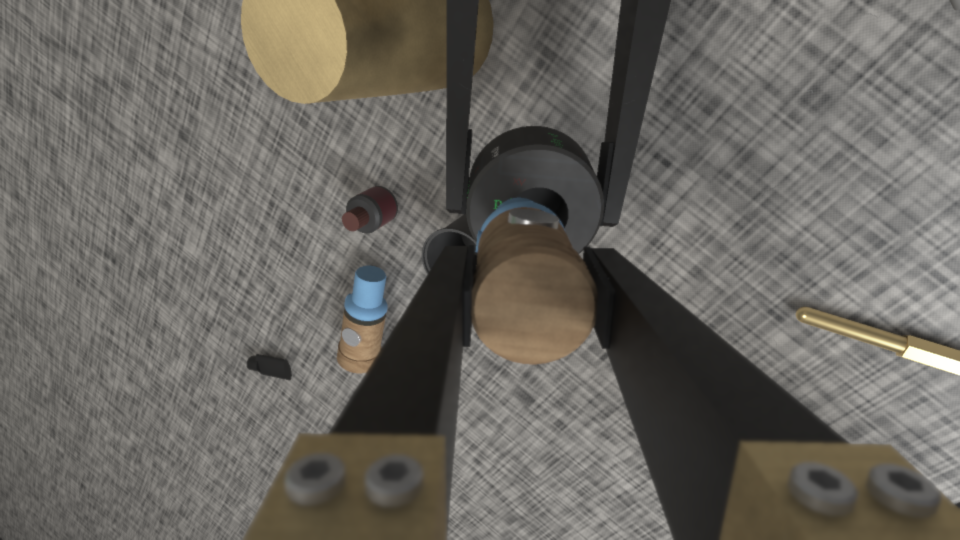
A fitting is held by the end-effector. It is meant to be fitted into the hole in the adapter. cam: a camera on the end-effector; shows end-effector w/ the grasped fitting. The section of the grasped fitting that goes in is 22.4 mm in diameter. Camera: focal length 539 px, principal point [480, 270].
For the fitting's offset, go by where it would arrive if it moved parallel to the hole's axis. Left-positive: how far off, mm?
8 mm
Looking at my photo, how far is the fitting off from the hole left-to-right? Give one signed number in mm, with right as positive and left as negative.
-8 mm
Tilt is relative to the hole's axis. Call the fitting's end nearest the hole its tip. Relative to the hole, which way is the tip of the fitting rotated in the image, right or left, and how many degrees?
Left, 2 degrees
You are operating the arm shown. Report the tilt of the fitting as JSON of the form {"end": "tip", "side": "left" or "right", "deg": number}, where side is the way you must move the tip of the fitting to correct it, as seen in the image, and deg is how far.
{"end": "tip", "side": "right", "deg": 2}
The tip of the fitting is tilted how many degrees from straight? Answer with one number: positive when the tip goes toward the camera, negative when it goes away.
-10°
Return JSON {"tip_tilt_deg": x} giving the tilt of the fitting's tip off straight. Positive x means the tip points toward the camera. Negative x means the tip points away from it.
{"tip_tilt_deg": -10}
